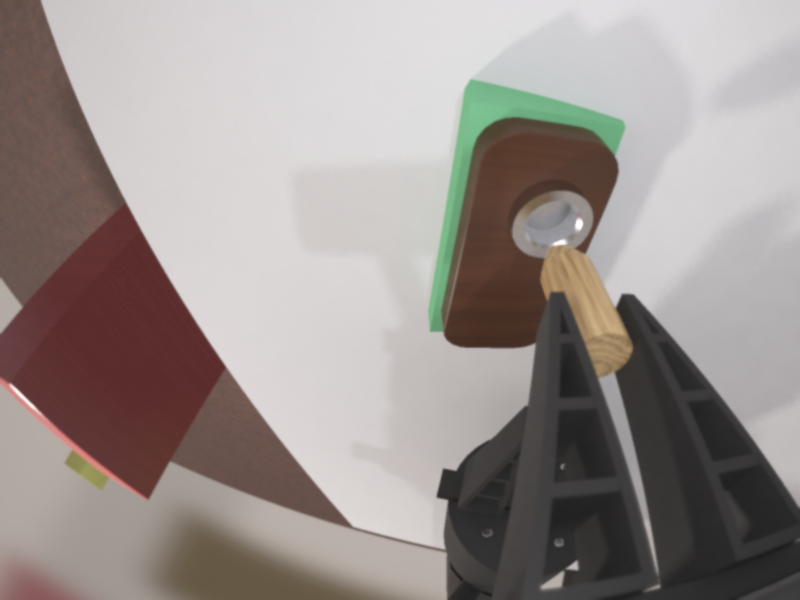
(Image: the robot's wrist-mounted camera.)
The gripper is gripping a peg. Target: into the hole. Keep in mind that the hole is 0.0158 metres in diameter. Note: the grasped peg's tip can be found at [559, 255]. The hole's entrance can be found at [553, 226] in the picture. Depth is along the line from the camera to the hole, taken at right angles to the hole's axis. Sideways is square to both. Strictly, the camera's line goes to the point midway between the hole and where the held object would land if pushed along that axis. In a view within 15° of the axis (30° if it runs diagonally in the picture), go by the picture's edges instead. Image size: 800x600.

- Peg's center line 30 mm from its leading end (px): [590, 330]
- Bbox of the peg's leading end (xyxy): [545, 243, 572, 266]
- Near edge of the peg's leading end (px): [554, 245]
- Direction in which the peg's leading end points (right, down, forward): [0.01, -0.67, 0.75]
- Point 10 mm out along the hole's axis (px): [563, 248]
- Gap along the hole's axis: 8.5 mm
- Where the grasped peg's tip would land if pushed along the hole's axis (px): [550, 236]
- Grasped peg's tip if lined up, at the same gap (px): [562, 245]

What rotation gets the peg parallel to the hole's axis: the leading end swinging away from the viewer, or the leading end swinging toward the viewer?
Toward

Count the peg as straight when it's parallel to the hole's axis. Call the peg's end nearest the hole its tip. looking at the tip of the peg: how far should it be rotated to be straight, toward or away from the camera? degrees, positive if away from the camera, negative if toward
-7°

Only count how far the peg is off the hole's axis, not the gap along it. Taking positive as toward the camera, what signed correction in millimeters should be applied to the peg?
+3.2 mm

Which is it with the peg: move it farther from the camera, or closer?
Move it closer to the camera, 3.2 mm.
